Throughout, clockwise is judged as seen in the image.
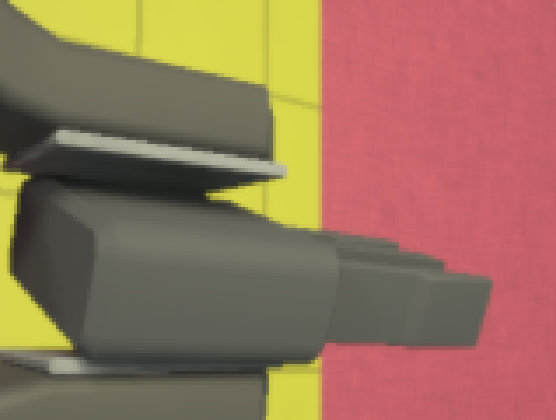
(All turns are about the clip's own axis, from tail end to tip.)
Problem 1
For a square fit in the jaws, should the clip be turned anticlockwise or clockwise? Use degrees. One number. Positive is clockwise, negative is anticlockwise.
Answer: -18
